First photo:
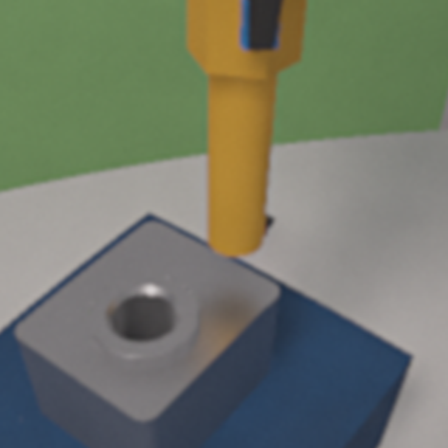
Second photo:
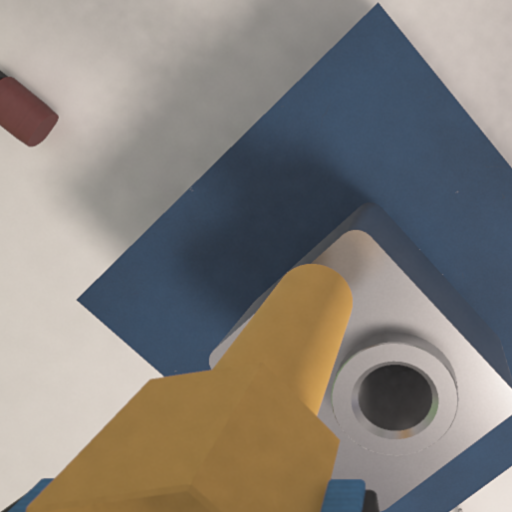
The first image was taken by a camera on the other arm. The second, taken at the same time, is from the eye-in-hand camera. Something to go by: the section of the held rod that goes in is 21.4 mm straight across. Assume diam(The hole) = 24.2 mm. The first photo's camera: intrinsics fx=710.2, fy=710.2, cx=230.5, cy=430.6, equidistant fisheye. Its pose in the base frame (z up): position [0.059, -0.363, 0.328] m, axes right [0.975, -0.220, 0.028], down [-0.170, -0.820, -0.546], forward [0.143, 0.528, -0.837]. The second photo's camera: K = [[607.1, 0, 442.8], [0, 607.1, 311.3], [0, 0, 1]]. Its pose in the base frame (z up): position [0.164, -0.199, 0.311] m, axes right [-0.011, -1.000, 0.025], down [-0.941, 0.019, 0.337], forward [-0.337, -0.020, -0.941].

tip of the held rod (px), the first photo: [235, 237]
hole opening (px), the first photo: [143, 313]
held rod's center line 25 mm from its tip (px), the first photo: [238, 185]
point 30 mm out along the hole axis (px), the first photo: [137, 252]
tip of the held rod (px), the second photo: [314, 300]
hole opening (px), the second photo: [395, 401]
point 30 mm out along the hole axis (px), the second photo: [389, 453]
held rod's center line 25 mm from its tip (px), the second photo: [297, 333]
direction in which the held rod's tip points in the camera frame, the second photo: [-0.03, -0.34, 0.94]
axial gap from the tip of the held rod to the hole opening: 12.1 mm
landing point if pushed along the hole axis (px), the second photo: [321, 287]
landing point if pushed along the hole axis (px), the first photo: [234, 261]
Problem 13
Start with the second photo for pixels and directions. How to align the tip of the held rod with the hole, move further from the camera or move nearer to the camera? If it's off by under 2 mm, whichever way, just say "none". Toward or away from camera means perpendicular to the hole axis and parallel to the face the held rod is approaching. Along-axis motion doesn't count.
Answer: further
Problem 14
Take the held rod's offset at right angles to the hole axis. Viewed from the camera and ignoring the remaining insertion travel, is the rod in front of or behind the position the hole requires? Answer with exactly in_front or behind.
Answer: in_front
